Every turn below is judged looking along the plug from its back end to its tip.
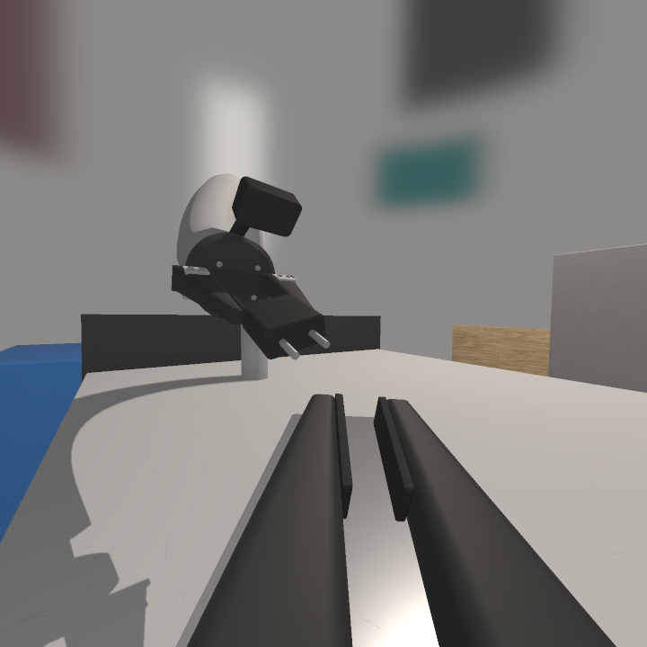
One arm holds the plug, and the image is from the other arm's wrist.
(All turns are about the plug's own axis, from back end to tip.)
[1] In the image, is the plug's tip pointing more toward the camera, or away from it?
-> toward
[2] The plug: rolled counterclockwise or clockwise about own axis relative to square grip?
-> clockwise
